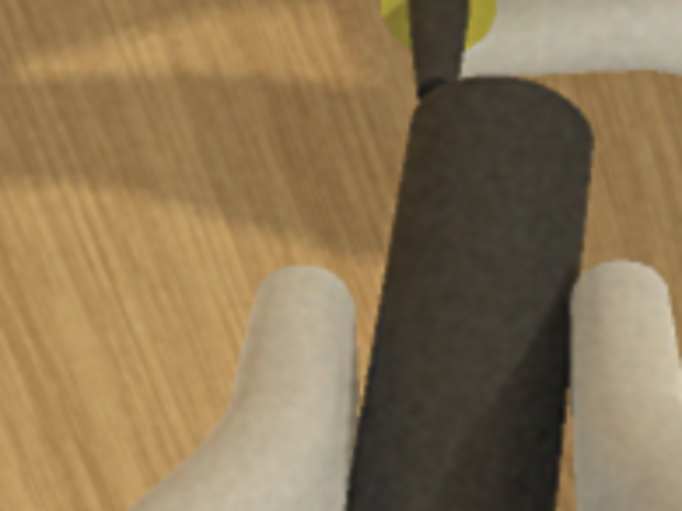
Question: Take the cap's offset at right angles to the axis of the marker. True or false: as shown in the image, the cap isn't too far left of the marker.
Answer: True
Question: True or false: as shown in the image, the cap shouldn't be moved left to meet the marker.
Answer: False
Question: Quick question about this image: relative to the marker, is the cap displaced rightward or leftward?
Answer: It's displaced rightward.
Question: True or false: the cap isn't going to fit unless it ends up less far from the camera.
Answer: True
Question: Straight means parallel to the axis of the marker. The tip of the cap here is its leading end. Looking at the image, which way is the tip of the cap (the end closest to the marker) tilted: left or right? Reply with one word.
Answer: right
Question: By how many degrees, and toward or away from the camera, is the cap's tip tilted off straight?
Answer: 13.6 degrees, toward the camera.
